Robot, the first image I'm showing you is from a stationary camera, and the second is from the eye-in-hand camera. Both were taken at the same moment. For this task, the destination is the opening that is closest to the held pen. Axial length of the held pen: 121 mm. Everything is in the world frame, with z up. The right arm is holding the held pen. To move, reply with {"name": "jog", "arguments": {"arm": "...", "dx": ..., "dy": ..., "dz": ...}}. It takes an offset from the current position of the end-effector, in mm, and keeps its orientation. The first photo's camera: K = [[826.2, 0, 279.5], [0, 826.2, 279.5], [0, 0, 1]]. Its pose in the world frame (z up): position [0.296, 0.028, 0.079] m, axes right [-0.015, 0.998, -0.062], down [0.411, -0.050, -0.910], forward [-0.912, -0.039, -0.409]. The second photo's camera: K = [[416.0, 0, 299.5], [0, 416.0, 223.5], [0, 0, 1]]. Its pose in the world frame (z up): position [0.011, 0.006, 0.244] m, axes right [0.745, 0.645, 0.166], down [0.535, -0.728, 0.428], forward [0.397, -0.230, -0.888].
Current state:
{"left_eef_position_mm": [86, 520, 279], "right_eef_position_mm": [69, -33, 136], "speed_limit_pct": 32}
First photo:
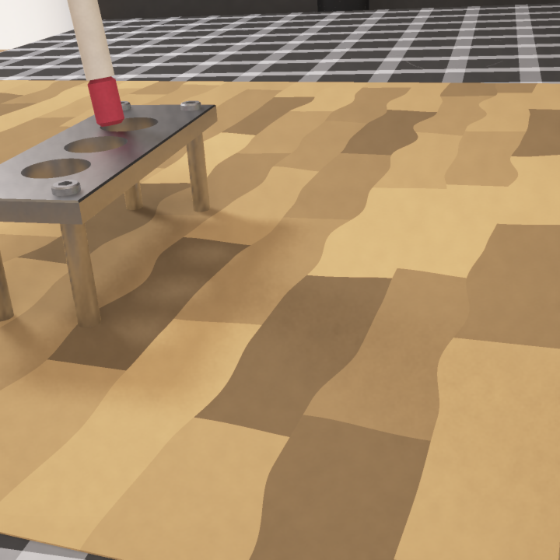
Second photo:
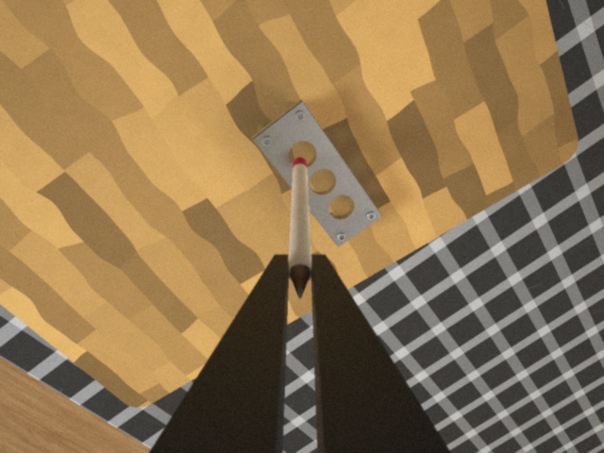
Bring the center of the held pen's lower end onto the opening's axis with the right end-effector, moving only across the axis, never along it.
{"name": "jog", "arguments": {"arm": "right", "dx": -2, "dy": 4, "dz": 0}}
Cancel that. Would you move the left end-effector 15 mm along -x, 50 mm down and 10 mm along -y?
{"name": "jog", "arguments": {"arm": "left", "dx": -15, "dy": -10, "dz": -50}}
